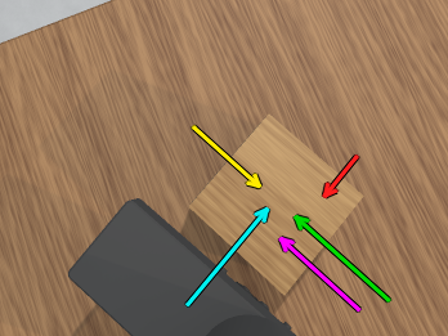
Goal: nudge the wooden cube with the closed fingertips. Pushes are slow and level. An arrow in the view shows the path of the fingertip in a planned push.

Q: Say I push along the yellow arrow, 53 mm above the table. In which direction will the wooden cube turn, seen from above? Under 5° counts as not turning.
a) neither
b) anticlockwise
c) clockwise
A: a
